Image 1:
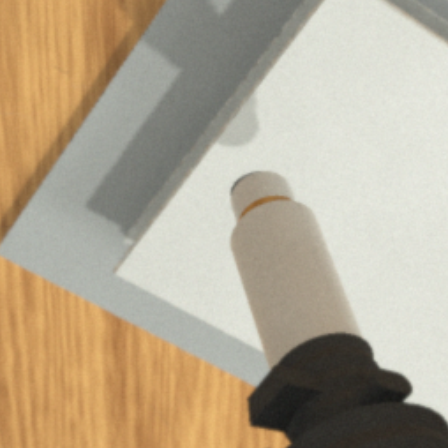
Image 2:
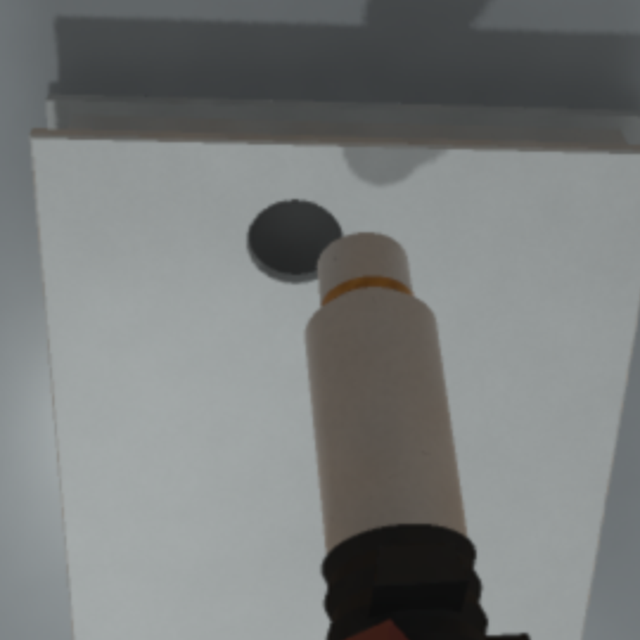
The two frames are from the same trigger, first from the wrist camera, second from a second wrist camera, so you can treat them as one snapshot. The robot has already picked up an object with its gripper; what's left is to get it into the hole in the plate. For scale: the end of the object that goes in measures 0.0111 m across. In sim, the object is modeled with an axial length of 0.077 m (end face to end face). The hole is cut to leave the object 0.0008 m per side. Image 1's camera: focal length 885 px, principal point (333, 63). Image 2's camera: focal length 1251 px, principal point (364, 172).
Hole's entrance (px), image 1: (261, 198)
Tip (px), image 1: (260, 194)
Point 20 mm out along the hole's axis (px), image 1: (252, 264)
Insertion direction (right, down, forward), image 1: [0.00, -0.44, 0.90]
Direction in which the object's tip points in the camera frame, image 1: [-0.29, -0.53, 0.80]
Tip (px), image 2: (362, 261)
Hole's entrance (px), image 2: (295, 242)
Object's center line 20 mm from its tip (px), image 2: (378, 398)
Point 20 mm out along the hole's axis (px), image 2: (292, 328)
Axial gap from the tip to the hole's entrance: 12.0 mm
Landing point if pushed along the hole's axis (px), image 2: (359, 213)
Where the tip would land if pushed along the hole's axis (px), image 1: (264, 158)

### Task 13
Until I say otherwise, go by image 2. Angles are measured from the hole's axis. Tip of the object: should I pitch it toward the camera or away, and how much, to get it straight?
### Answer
Away, 18°

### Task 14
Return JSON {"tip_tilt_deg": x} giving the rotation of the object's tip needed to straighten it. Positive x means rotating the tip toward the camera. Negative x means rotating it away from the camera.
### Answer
{"tip_tilt_deg": -18}

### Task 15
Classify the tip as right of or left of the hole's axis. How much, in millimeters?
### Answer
8.4 mm right

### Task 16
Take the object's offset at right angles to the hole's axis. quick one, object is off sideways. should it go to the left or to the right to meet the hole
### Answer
to the left

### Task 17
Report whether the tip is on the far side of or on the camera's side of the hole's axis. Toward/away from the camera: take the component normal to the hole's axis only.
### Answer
Camera's side
